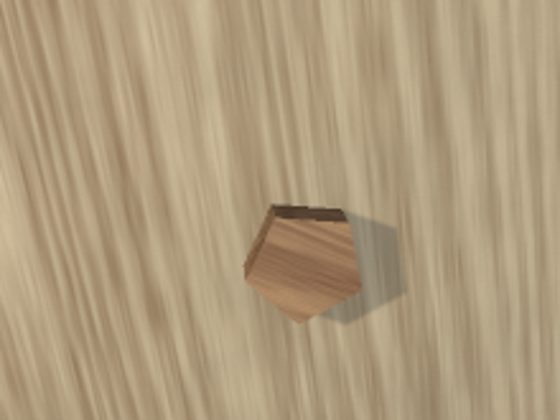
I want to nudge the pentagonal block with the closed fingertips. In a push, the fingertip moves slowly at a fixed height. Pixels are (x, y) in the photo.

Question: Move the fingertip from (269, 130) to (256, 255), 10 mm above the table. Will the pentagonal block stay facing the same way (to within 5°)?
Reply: No
